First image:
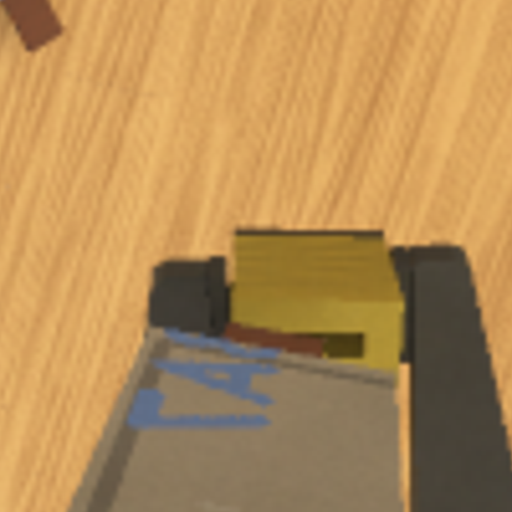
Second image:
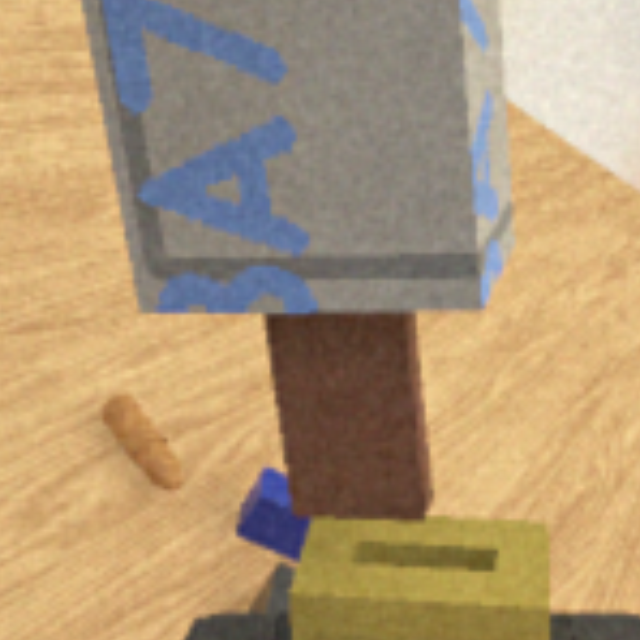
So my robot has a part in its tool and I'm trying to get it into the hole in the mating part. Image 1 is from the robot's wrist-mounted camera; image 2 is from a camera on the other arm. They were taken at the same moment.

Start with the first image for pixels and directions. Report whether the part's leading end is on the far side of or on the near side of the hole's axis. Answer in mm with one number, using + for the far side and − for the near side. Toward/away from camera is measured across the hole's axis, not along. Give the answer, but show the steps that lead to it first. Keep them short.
The first image: leading end at (273, 341), hole at (316, 345)
The second image: leading end at (363, 510), hole at (425, 555)
Let g be the gap along the axis, d the offset away from the first image's camera, and s the offset to the right in the first image
s ≈ -5.0 mm
In the first image it looks -1.1 mm out along the axis: 0.44 g + 0.9 d + 0.03 s = -1.1
In the second image it looks 3.6 mm out along the axis: 0.81 g - 0.58 d + 0.03 s = 3.6
Solving: g = 2.9 mm, d = -2.5 mm
Answer: -2.5
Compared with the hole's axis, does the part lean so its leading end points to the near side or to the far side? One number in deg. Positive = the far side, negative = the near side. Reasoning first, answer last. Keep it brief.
Leading end at (273, 341)
30 mm back along its center line: (252, 455)
If it were straight, that would be at (284, 473)
The difference has a component of 19.6 px to the near side
At about 8.94 px/mm, that's 19.6 / 8.94 = 2.2 mm
Its tail end leans asin(2.2 / 30) = 4° that way, so its leading end points to the far side
Answer: 4
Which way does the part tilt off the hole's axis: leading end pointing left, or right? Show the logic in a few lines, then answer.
Leading end at (273, 341)
30 mm back along its center line: (252, 455)
If it were straight, that would be at (284, 473)
The difference has a component of 29.1 px left
At about 10.22 px/mm, that's 29.1 / 10.22 = 2.8 mm
Its tail end leans asin(2.8 / 30) = 5° that way, so its leading end points right
Answer: Right
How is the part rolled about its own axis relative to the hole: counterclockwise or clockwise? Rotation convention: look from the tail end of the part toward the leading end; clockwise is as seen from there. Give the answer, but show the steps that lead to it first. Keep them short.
Across its leading end, its midline runs from (228, 332) to (319, 350)
Matched to the hole, that would run from (227, 338) to (320, 344)
So it's rolled about 8° clockwise
Answer: Clockwise
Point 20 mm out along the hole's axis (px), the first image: (328, 425)
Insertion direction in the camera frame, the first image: [0.00, -0.36, 0.93]
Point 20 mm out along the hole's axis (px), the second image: (427, 333)
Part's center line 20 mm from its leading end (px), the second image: (335, 281)
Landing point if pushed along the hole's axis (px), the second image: (363, 539)
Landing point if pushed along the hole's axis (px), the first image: (273, 331)
